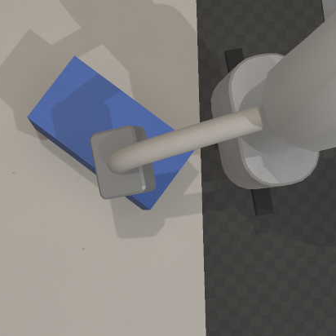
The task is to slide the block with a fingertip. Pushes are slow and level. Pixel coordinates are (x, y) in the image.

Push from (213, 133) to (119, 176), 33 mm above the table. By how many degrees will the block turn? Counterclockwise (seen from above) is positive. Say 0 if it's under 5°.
-36

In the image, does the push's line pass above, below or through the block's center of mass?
Below it
